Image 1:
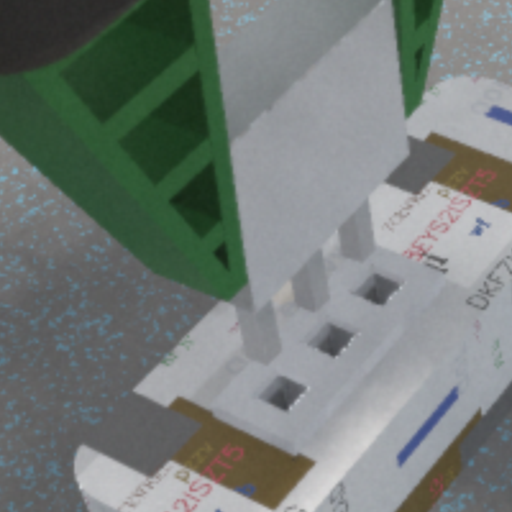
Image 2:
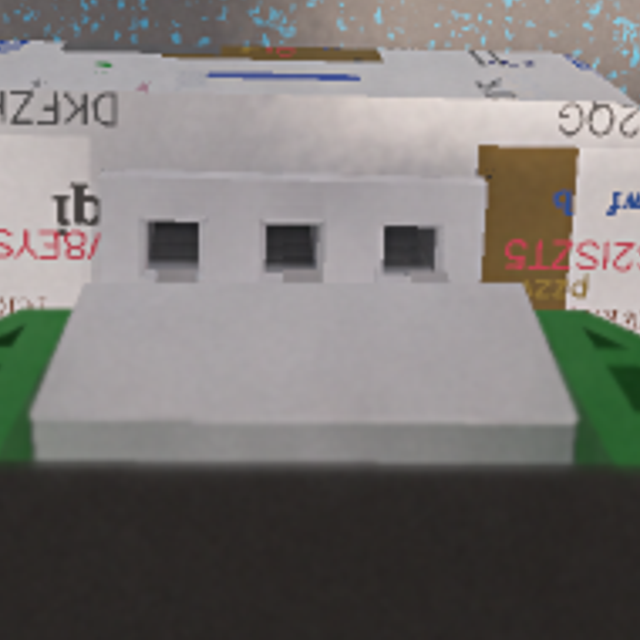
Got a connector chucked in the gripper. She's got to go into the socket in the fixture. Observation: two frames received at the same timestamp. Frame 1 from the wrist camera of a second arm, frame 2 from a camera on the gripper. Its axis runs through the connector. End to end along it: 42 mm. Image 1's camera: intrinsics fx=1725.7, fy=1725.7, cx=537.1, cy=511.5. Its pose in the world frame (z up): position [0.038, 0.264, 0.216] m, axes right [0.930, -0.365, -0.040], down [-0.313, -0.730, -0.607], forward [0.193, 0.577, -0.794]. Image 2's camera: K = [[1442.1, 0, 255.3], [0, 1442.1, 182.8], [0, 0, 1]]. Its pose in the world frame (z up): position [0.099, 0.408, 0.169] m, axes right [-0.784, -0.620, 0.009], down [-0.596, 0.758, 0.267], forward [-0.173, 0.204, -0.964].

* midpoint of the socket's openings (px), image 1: (330,336)
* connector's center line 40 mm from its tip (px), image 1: (269,69)
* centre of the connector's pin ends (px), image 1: (312,301)
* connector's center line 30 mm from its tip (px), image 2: (302,427)
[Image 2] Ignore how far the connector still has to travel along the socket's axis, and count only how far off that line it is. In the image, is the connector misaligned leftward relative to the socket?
No
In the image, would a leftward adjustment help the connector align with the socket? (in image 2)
Yes
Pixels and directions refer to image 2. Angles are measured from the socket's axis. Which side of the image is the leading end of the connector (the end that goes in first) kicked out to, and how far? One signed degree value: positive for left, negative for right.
-2°
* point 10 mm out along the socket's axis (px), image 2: (295,283)
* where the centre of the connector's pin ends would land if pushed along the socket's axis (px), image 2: (299,263)
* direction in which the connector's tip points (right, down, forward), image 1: [0.04, 0.64, 0.77]
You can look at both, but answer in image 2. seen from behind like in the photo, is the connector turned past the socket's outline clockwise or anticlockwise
anticlockwise
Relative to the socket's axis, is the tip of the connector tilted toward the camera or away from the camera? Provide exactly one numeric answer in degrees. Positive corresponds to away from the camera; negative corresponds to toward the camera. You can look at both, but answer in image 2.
-1
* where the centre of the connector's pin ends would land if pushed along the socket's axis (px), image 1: (320,336)
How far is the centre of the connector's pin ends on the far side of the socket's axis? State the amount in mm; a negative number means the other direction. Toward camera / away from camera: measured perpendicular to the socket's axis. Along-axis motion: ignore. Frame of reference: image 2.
1.4
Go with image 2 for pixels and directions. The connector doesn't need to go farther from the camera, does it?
No, it doesn't.
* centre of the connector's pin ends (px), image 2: (302,287)
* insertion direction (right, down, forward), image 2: [-0.01, -0.27, 0.96]
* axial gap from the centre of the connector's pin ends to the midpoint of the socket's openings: 7.3 mm
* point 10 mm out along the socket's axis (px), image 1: (321,288)
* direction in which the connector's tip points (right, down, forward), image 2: [0.03, -0.29, 0.96]
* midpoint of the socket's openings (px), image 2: (291,250)
